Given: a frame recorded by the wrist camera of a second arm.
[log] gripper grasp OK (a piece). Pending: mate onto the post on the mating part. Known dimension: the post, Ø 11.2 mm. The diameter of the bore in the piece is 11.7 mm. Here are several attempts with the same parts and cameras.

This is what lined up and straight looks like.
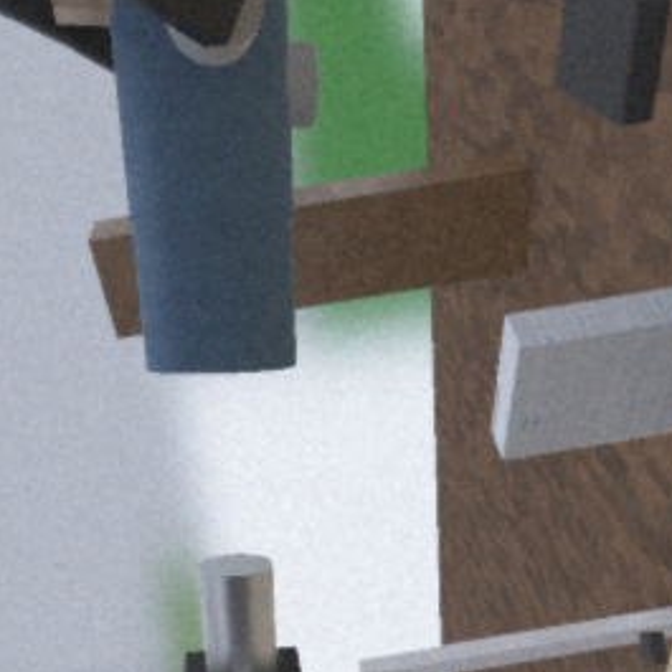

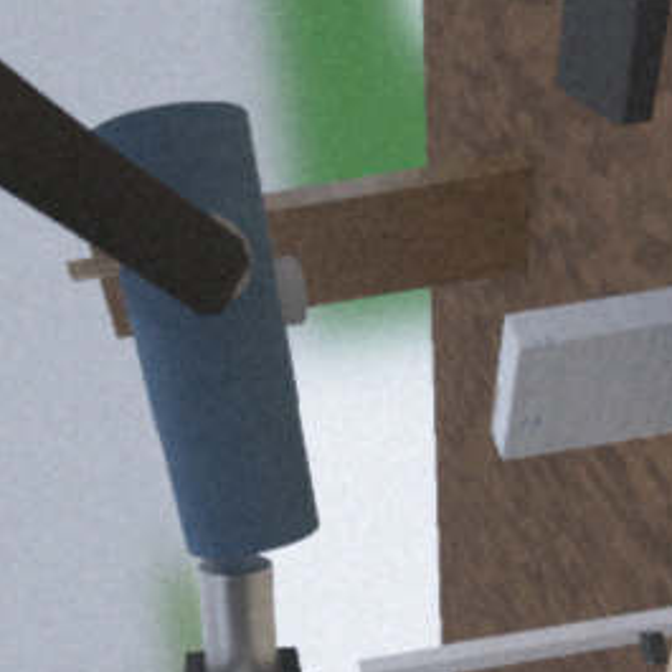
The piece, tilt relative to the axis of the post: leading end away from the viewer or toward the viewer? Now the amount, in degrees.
3 deg toward
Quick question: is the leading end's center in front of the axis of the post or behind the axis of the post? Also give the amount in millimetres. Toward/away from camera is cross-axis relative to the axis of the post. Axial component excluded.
1.8 mm behind

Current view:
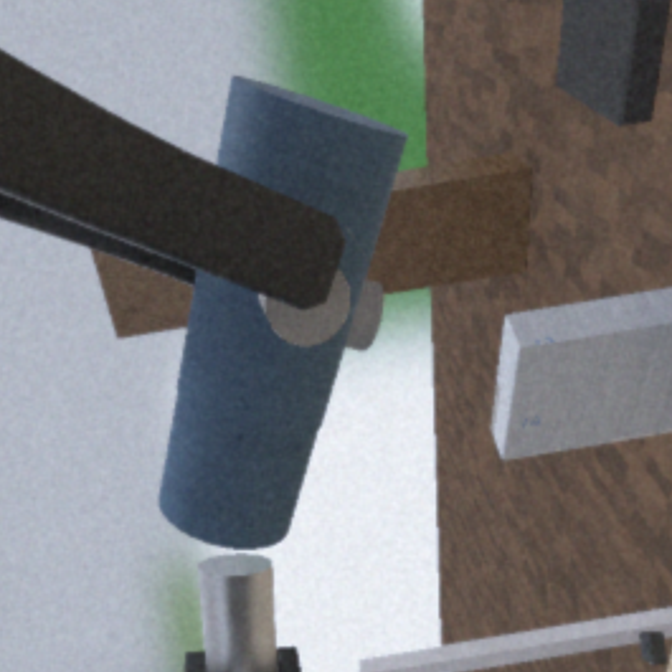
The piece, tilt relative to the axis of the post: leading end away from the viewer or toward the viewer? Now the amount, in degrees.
16 deg away
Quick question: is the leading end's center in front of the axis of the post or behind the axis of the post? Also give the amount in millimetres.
5.3 mm behind

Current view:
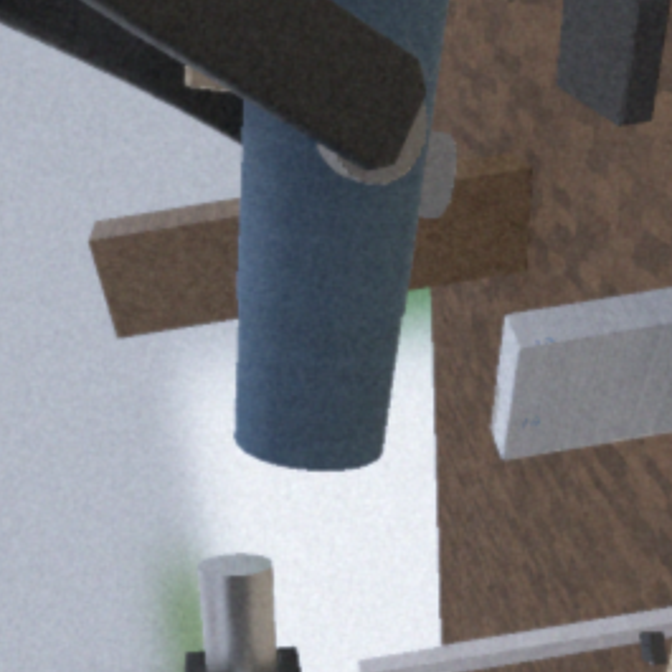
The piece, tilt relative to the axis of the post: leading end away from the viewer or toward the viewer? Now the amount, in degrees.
10 deg away
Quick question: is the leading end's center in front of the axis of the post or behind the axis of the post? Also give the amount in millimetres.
5.3 mm in front

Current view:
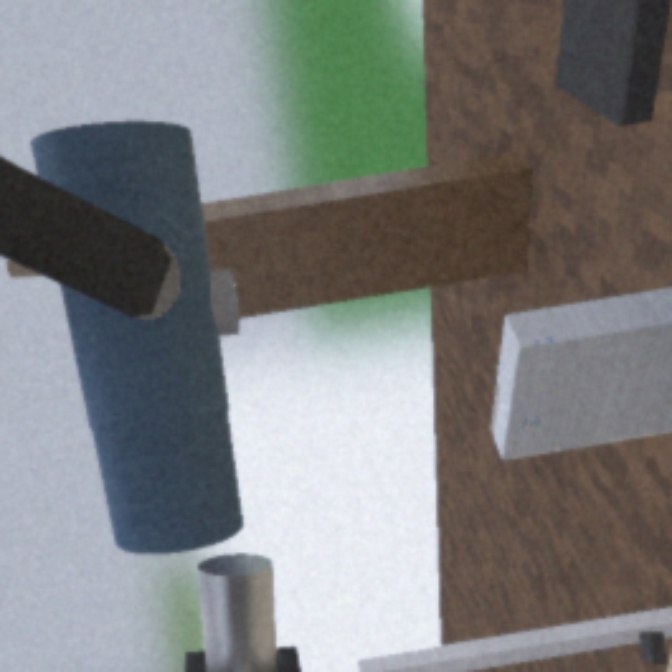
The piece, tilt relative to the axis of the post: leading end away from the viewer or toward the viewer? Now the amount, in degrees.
0 deg
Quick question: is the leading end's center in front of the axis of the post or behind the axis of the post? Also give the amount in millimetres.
9.6 mm behind

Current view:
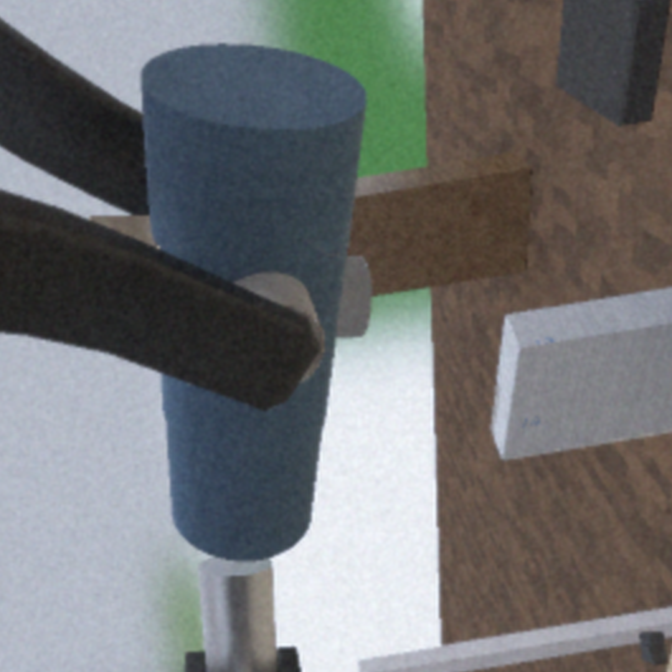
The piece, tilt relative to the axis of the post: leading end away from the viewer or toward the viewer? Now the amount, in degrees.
30 deg away
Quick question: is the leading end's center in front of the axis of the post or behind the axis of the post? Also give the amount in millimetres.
0.3 mm in front

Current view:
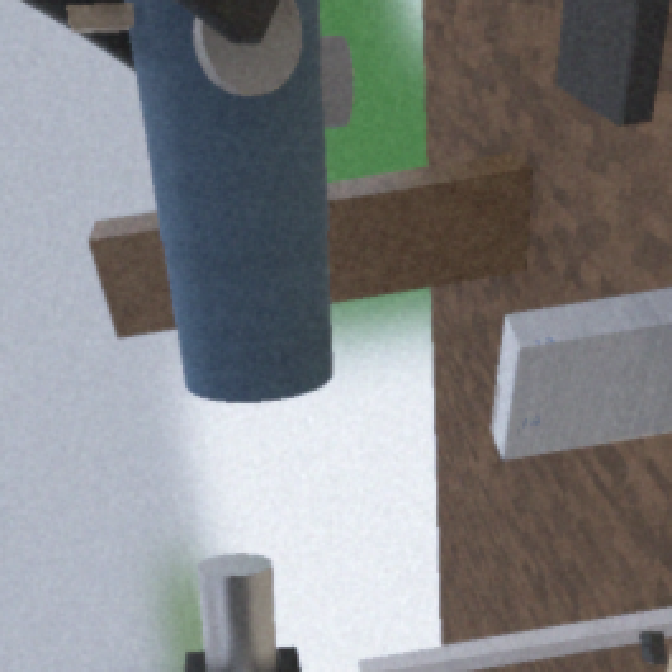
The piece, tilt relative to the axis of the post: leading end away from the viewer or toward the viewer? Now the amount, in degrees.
11 deg away
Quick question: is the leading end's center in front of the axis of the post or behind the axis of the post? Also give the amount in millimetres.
0.9 mm in front

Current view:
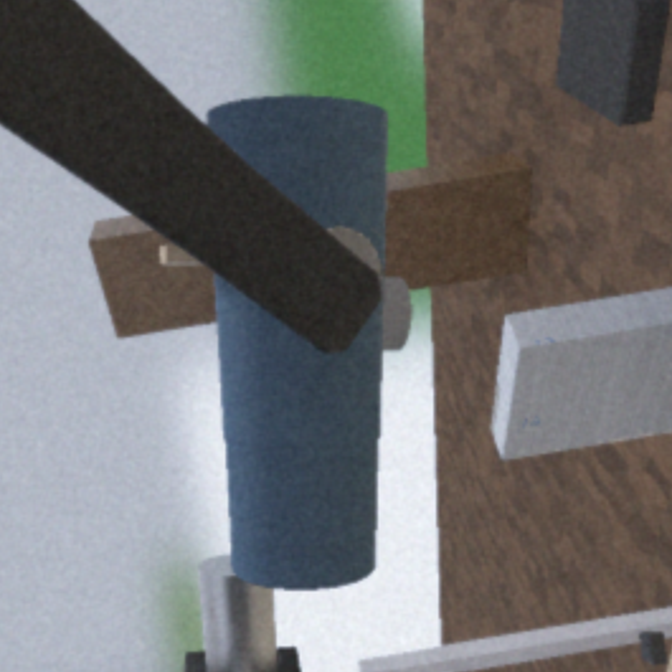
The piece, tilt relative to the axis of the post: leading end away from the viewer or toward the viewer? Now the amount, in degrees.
0 deg
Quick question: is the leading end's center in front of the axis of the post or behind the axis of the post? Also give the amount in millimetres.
7.6 mm in front
